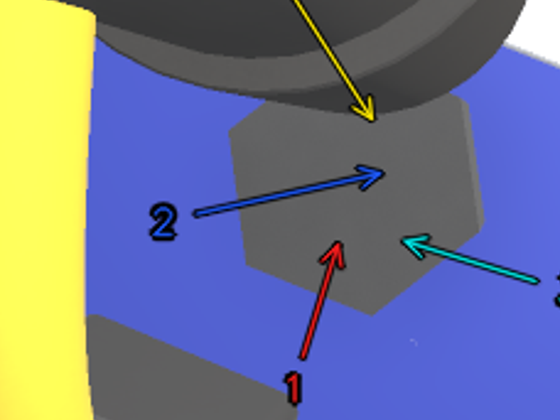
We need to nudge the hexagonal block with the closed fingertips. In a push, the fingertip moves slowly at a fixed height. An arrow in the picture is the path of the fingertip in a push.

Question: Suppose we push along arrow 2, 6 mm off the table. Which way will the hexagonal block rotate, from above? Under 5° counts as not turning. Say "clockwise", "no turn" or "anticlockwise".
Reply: no turn
